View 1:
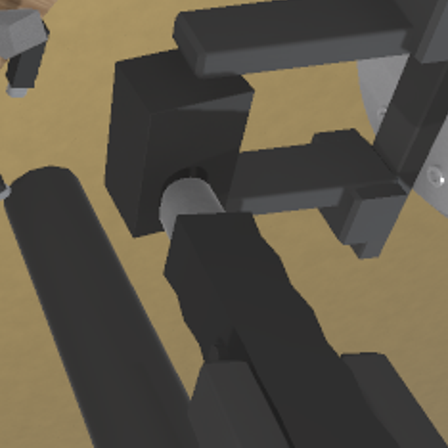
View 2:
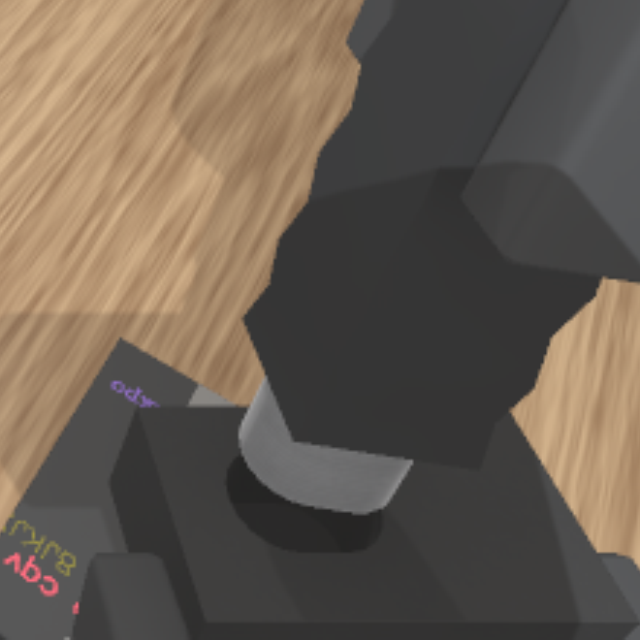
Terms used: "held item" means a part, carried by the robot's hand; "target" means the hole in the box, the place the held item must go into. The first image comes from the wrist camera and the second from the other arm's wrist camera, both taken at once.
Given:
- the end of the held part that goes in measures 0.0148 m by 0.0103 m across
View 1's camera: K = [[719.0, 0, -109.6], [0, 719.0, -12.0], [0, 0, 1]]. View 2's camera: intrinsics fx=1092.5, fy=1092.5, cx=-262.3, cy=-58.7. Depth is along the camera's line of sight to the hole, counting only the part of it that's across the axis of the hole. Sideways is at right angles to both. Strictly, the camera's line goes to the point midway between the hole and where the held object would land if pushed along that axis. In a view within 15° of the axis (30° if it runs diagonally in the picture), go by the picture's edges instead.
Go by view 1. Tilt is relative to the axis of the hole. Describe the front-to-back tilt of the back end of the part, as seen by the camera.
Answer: Leaning toward the camera
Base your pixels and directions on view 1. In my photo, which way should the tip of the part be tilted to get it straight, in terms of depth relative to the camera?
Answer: Toward the camera
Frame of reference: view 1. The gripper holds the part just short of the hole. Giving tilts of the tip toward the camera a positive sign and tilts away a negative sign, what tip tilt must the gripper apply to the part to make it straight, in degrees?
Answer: +9°
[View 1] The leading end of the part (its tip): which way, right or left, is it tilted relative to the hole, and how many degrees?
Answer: Right, 4°
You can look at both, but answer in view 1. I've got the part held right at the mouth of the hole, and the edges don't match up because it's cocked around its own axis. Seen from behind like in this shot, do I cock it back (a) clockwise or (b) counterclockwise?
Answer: b
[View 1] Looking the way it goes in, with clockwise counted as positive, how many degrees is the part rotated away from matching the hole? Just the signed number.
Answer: +6
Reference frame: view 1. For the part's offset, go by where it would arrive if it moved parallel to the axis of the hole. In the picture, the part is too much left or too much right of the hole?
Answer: Too much left
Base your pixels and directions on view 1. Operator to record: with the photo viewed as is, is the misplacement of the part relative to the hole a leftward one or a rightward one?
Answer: Leftward
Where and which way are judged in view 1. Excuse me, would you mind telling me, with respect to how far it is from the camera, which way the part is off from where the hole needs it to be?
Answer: Too near the camera
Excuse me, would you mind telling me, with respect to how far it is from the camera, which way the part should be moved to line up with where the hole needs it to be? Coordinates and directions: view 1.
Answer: Farther from the camera
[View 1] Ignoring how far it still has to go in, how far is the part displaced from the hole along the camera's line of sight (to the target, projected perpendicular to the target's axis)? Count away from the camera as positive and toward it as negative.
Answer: -1.3 mm
